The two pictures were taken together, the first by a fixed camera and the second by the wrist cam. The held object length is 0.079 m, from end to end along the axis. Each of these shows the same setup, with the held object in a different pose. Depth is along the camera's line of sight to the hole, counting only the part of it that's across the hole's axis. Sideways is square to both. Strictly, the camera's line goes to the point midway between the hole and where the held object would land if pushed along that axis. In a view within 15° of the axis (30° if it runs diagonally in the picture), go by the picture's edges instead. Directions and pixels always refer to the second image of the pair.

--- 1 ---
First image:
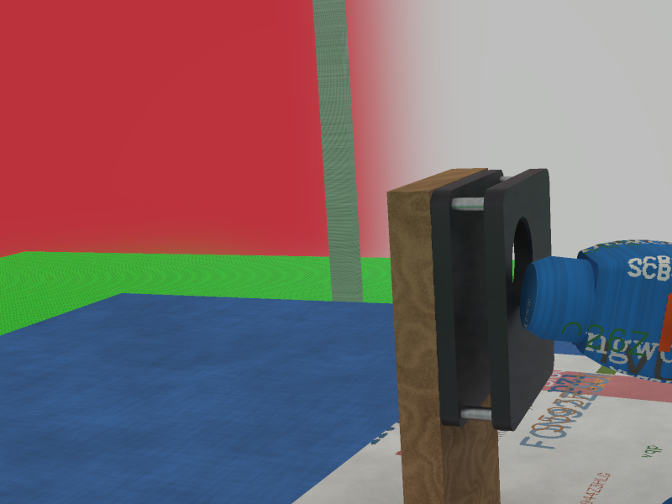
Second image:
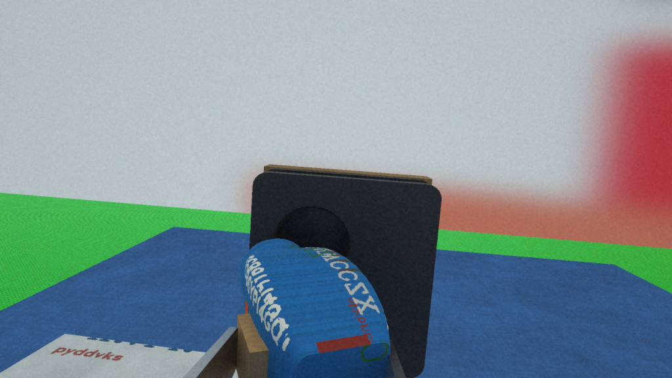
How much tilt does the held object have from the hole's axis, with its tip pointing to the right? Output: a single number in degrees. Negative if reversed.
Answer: -27
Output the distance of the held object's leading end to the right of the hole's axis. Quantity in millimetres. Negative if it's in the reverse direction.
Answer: -12.7
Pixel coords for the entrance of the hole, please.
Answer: (311, 244)

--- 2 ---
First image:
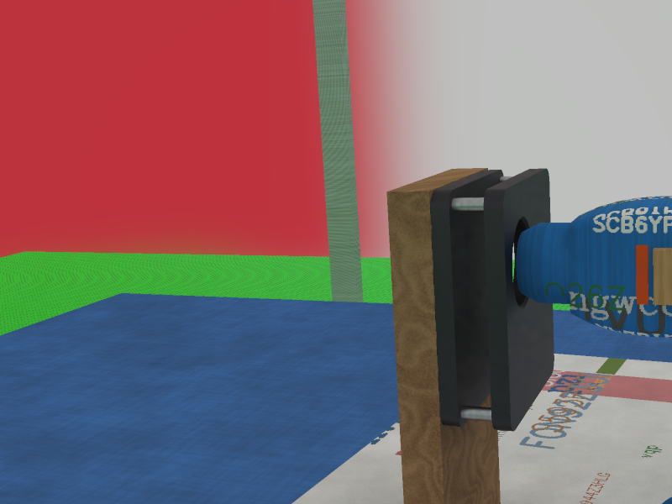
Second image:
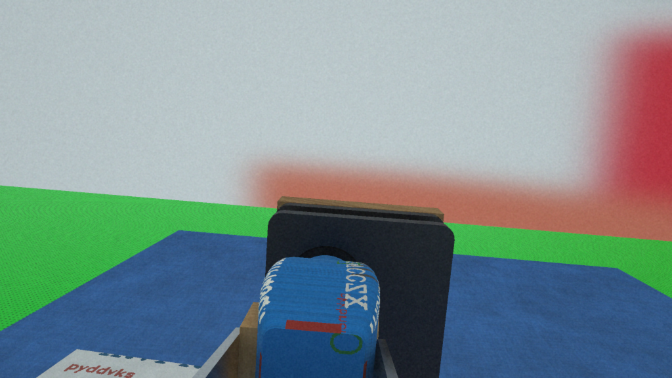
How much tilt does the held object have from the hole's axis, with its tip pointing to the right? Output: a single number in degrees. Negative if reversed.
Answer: 0
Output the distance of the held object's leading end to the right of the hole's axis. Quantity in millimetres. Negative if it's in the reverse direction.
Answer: 0.0
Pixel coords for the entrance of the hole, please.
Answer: (325, 283)

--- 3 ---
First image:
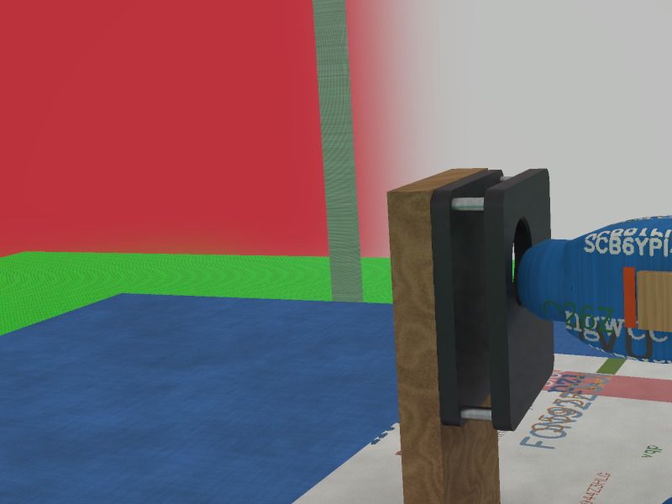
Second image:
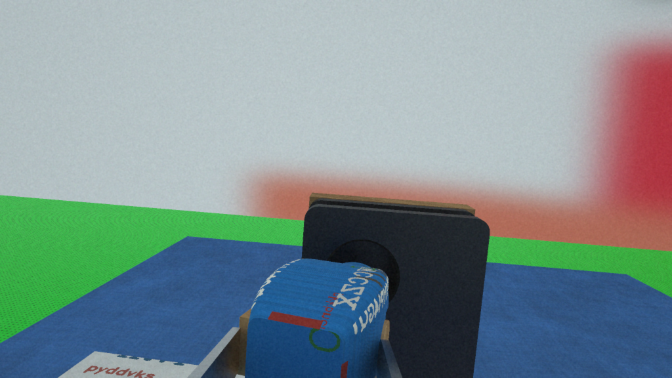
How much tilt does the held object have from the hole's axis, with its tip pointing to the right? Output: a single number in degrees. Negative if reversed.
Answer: 14
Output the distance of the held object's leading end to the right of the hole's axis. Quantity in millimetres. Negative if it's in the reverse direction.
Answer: -2.1
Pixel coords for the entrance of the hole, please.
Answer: (361, 277)
